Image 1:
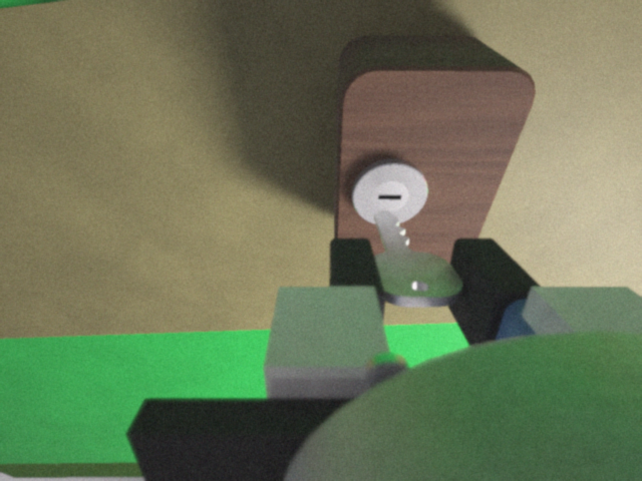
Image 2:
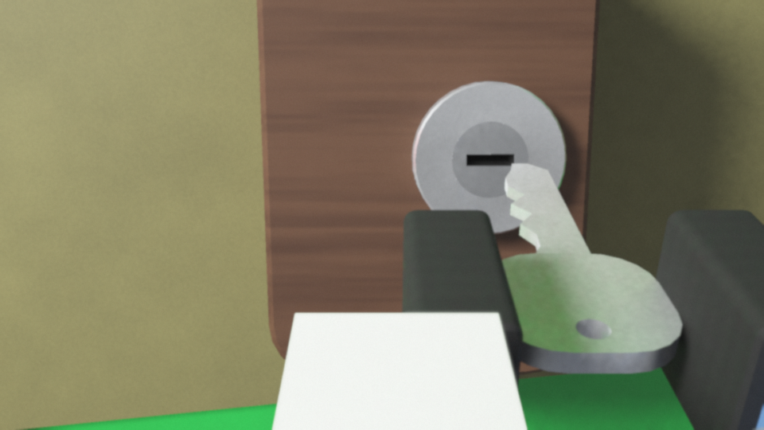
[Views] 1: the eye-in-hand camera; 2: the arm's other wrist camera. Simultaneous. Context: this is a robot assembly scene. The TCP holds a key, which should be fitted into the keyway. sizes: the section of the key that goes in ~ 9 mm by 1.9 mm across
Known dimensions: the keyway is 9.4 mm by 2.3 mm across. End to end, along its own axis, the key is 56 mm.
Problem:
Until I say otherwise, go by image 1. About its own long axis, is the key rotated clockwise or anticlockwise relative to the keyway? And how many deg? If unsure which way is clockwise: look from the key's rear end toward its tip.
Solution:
0°
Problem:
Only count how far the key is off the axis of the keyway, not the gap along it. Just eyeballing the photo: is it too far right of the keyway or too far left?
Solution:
It's too far left.
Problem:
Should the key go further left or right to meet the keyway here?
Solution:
right
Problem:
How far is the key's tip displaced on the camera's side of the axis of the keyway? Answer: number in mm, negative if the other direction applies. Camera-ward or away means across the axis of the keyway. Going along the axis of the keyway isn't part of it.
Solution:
1.1
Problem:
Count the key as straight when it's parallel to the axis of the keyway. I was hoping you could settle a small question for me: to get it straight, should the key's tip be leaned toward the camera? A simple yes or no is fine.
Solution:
Yes
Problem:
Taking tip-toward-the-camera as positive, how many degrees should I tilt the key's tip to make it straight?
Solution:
14 degrees
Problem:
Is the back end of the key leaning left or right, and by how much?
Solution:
Right, 6°
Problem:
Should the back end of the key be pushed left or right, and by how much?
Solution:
Left, 6°
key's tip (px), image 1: [384, 213]
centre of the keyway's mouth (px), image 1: [389, 197]
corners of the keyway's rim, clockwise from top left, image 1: [378, 194], [401, 194], [401, 199], [377, 199]
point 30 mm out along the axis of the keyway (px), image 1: [401, 247]
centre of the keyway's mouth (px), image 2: [490, 160]
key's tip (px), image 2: [519, 168]
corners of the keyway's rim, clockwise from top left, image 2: [466, 154], [514, 154], [513, 165], [466, 166]
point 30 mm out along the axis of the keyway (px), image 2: [522, 185]
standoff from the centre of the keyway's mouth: 10.8 mm
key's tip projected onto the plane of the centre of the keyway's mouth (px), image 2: [507, 160]
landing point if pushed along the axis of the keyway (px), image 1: [381, 196]
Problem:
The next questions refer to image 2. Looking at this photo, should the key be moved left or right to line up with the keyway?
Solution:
It should be moved left.
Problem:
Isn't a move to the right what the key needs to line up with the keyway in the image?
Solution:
No
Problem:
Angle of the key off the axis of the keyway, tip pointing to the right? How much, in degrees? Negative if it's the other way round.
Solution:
1
